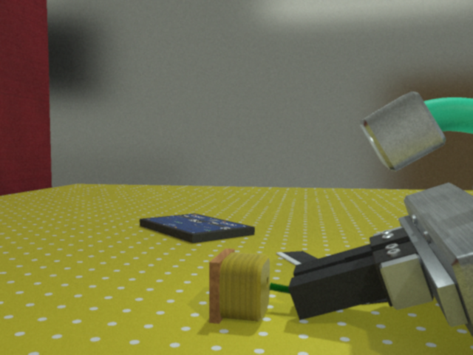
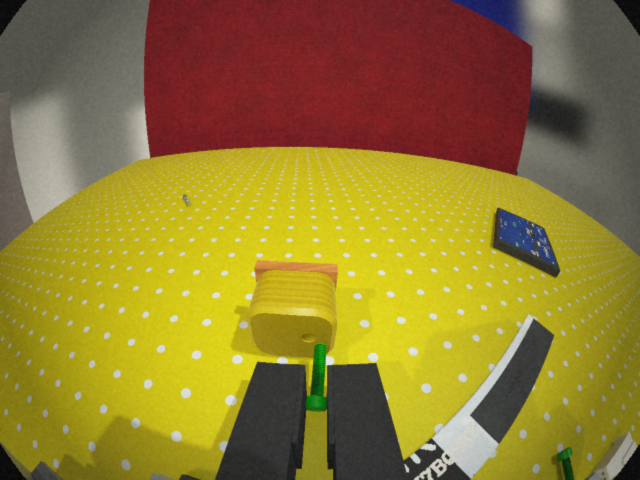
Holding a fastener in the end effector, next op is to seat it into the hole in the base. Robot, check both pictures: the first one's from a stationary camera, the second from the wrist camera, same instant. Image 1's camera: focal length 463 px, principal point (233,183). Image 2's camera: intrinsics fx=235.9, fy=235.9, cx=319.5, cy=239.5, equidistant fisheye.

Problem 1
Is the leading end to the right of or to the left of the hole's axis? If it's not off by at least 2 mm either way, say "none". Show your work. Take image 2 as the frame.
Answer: Leading end at (320,345), hole at (308,338)
Gap along the axis ≈ 0.7 mm
Pushed straight in, it lands at (320,344)
Its miss has a component of 12.0 px right
Scale that way ≈ 3.18 px/mm
Offset = 12.0 / 3.18 = 3.8 mm
So: right

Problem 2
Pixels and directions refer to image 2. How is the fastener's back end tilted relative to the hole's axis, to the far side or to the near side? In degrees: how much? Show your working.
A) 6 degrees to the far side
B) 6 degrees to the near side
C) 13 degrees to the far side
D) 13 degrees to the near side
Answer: Leading end at (320,345)
20 mm back along its center line: (316,405)
If it were straight, that would be at (319,403)
The difference has a component of 2.2 px to the far side
At about 1.09 px/mm, that's 2.2 / 1.09 = 2.0 mm
Its back end leans asin(2.0 / 20) = 6° that way, so its leading end points to the near side
So: A

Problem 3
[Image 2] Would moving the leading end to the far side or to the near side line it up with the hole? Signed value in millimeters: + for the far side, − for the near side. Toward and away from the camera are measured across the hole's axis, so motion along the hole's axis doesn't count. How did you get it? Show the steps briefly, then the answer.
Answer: Image 2: leading end at (320,345), hole at (308,338)
Image 1: leading end at (270,286), hole at (267,281)
Let g be the gap along the axis, d the offset away from image 2's camera, and s the offset to the right in image 2
s ≈ 3.8 mm
In image 2 it looks 2.3 mm out along the axis: 0.82 g + 0.57 d - 0.02 s = 2.3
In image 1 it looks 1.9 mm across the axis (down is positive): 0.95 d - 0.3 s = 1.9
Solving: g = 0.7 mm, d = 3.2 mm
So: -3.2

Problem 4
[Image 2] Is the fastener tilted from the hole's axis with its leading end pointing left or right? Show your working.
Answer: Leading end at (320,345)
20 mm back along its center line: (316,405)
If it were straight, that would be at (319,403)
The difference has a component of 3.6 px left
At about 3.68 px/mm, that's 3.6 / 3.68 = 1.0 mm
Its back end leans asin(1.0 / 20) = 3° that way, so its leading end points right
So: right
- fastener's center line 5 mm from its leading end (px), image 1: (280,288)
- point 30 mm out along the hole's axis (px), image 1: (333,286)
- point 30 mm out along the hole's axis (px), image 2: (304,432)
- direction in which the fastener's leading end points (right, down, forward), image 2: [0.06, -0.60, 0.80]
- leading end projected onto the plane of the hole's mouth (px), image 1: (268,286)

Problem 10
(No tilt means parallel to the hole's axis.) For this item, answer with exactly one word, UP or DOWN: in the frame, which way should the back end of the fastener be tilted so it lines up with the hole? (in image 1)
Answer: UP

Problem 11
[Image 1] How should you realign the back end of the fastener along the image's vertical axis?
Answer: Tilt it up
